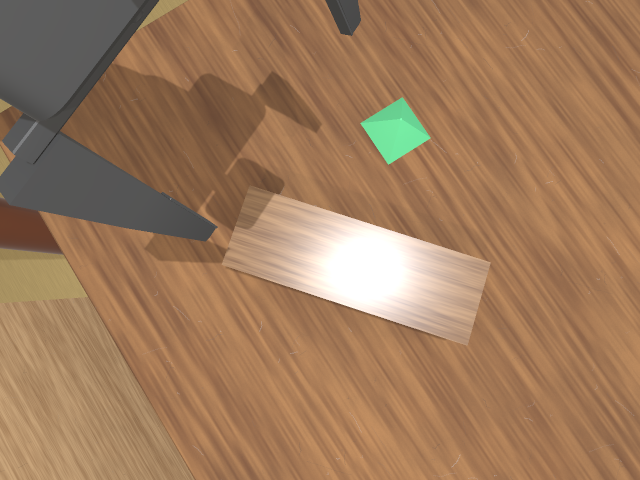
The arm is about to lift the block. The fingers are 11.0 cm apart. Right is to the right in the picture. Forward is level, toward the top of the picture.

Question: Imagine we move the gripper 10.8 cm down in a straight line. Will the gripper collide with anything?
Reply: Yes.
